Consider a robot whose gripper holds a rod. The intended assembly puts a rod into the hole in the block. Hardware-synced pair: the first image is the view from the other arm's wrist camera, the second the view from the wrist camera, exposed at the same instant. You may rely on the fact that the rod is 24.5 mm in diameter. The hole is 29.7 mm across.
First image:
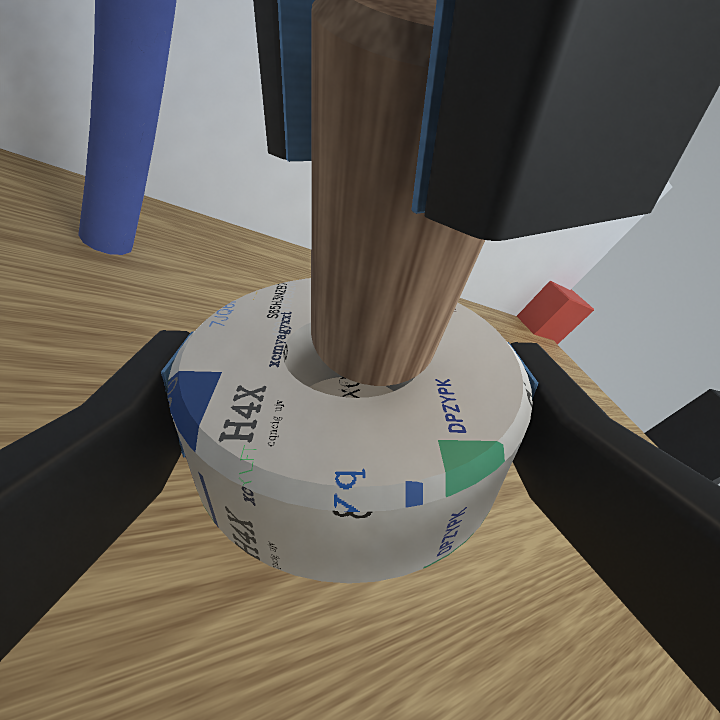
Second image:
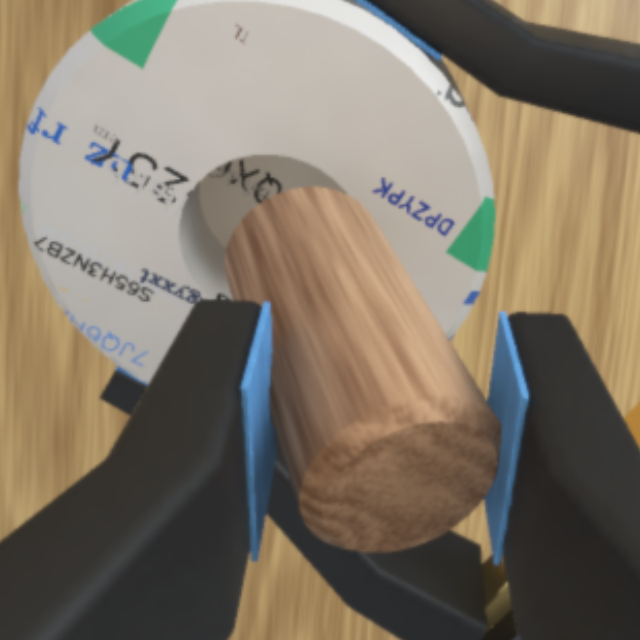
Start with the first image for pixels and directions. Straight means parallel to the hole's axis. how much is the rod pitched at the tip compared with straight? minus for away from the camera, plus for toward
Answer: -17.6°

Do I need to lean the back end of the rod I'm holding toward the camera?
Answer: No.

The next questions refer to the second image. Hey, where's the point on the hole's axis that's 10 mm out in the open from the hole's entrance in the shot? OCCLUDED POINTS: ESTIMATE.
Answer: (267,271)

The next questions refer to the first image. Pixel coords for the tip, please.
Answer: (373,338)

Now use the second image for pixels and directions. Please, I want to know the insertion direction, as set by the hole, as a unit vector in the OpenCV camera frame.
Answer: [-0.08, -0.53, 0.84]

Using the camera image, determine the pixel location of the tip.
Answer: (302,252)

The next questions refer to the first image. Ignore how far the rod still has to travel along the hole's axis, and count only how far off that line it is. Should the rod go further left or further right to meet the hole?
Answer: left

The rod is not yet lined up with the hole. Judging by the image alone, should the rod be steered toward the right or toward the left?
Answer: Toward the left

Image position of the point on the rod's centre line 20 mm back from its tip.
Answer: (390,259)

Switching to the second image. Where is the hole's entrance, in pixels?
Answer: (273,243)

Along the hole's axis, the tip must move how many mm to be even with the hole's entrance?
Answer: 5.8 mm

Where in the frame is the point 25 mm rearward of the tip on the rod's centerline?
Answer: (347,349)

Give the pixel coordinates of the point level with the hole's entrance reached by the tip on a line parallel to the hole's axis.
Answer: (304,237)

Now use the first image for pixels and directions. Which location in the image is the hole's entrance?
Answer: (353,350)

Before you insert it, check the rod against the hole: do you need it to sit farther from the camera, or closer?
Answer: Farther

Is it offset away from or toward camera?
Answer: Toward

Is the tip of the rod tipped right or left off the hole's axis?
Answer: Left

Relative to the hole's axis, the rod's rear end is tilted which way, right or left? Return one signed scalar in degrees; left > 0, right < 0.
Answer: -3.9

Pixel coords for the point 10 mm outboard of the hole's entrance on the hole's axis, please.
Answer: (355,309)

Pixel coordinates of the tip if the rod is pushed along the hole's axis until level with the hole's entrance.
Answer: (371,361)
